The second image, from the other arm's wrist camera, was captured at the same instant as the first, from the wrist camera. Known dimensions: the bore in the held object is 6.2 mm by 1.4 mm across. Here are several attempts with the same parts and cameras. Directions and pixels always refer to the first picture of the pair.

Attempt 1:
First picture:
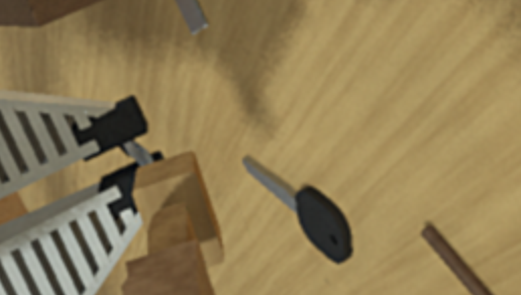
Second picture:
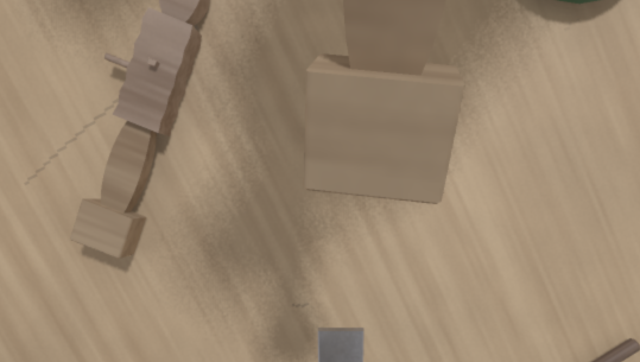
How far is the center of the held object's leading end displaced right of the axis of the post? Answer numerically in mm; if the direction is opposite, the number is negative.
1.6

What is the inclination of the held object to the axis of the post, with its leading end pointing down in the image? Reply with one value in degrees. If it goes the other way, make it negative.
-9

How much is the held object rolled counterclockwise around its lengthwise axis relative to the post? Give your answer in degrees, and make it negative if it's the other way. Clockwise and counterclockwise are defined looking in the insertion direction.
-6

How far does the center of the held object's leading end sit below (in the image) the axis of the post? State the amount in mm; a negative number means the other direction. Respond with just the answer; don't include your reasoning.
3.3
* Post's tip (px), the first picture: (152, 165)
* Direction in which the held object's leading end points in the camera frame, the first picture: [-0.01, -0.14, 0.99]
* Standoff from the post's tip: 18.6 mm

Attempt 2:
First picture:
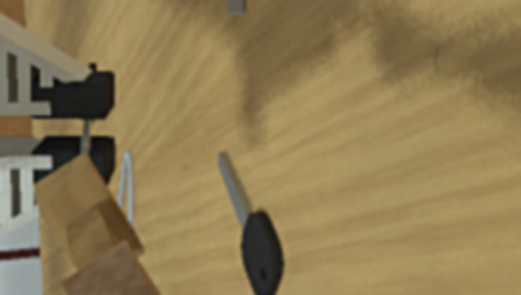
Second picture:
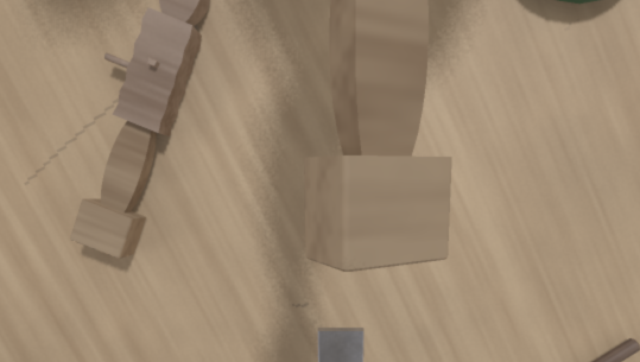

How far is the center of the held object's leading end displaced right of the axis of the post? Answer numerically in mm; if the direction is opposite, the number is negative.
0.5

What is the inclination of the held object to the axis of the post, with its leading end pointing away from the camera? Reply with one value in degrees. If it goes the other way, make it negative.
1

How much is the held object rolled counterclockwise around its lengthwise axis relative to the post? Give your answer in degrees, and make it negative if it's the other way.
30

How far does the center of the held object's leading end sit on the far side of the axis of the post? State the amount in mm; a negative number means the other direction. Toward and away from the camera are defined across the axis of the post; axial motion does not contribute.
4.2
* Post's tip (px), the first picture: (83, 162)
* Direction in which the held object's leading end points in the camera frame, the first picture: [-0.25, -0.14, 0.96]
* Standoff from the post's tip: 9.3 mm

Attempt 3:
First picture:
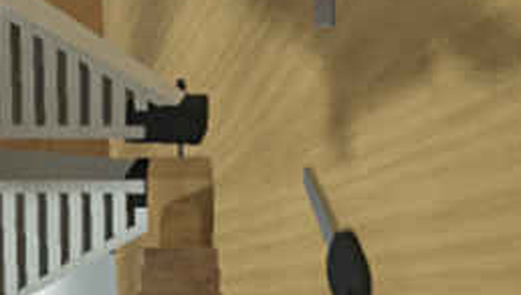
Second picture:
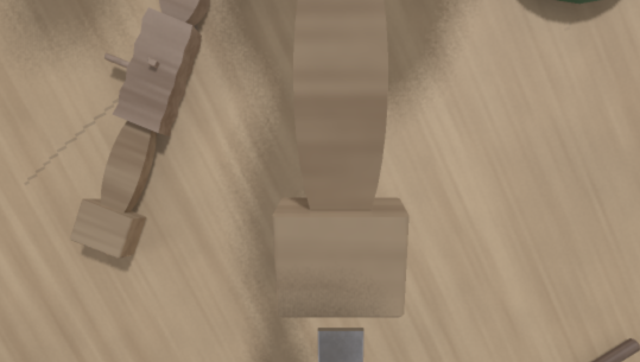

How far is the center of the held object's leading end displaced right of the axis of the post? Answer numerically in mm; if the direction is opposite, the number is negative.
0.0

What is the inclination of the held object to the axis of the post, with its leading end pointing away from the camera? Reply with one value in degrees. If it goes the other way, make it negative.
0

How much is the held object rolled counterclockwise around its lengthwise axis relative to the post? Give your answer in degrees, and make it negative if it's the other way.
0

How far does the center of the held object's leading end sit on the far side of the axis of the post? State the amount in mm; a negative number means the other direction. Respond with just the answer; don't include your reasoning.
0.0
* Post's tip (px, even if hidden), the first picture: (180, 192)
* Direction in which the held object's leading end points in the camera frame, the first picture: [-0.01, -0.14, 0.99]
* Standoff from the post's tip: 3.9 mm
